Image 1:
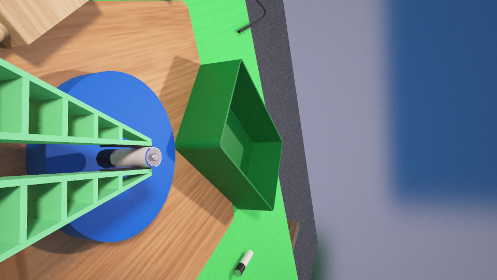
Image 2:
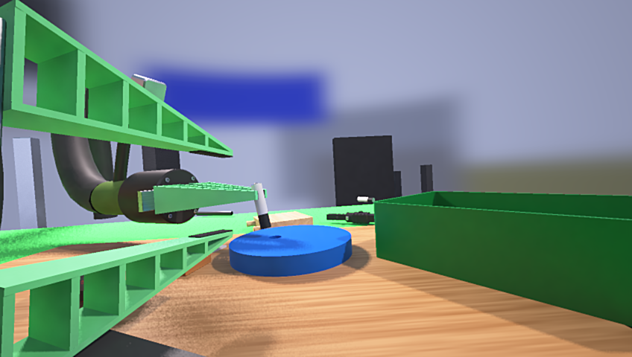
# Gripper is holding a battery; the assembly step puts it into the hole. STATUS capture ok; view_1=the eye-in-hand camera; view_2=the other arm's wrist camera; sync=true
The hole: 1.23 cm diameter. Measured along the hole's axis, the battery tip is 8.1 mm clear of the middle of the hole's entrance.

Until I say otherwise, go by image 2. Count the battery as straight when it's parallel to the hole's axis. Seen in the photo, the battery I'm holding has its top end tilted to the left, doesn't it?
Yes
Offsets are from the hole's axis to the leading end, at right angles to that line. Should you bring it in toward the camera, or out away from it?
In toward the camera
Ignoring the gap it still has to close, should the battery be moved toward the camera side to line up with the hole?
Yes
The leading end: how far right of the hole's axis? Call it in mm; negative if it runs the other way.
-8
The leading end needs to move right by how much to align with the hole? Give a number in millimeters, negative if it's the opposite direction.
8
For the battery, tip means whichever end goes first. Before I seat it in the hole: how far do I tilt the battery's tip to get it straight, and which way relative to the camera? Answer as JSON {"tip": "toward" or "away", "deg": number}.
{"tip": "away", "deg": 7}
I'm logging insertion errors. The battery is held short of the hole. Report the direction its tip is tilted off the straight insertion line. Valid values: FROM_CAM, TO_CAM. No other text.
TO_CAM
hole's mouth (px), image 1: (106, 158)
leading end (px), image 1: (104, 158)
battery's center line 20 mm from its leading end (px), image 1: (125, 157)
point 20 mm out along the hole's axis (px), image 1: (132, 158)
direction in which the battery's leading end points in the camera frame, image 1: [-0.83, 0.05, 0.55]
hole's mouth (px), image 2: (275, 237)
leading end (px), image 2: (266, 228)
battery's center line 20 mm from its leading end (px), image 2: (261, 208)
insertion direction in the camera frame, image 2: [0.06, 1.00, 0.03]
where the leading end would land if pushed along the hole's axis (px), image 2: (266, 236)
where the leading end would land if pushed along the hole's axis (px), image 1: (94, 158)
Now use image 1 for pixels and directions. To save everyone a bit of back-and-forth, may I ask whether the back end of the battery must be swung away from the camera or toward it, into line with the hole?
Away
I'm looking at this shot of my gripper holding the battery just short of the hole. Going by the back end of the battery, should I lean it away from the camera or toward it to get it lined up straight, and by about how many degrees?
Away from the camera, 12°
